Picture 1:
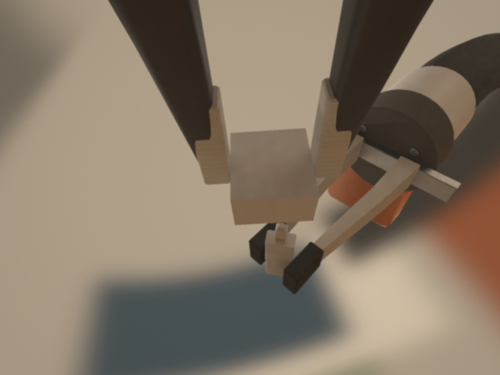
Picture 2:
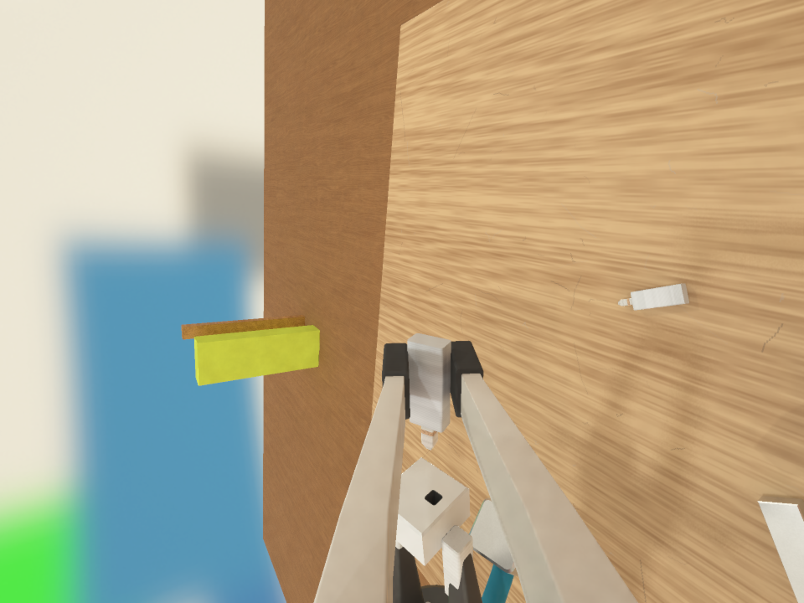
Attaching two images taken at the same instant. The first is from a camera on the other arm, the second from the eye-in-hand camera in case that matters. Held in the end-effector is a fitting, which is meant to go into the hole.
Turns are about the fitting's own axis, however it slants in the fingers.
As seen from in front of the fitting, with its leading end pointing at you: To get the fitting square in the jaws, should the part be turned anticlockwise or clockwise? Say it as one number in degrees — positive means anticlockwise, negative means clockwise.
-32
